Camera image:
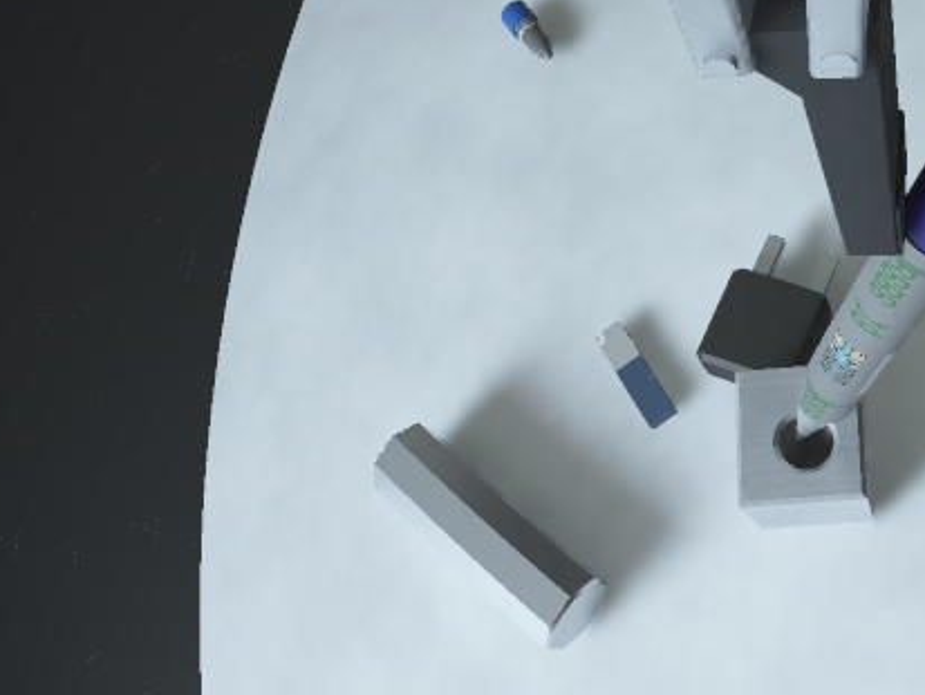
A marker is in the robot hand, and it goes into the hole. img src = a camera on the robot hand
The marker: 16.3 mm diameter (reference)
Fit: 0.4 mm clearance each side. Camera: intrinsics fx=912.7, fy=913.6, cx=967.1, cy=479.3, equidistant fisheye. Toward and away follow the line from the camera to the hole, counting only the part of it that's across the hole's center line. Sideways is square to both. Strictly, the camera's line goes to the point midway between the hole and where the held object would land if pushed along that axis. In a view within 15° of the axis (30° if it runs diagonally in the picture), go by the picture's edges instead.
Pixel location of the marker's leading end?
(798, 437)

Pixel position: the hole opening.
(805, 441)

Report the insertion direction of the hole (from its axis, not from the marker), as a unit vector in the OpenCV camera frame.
[-0.05, 0.20, 0.98]

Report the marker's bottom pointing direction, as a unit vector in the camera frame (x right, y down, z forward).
[-0.38, 0.29, 0.88]

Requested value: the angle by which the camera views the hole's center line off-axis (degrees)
15.6

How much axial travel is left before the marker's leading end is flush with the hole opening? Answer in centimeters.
Can't tell exactly at this size: about 0 to 0.9 cm. A closer look would settle it.

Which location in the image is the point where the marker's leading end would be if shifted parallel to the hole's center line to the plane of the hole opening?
(800, 440)

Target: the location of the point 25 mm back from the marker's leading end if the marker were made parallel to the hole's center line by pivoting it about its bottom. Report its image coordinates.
(787, 415)
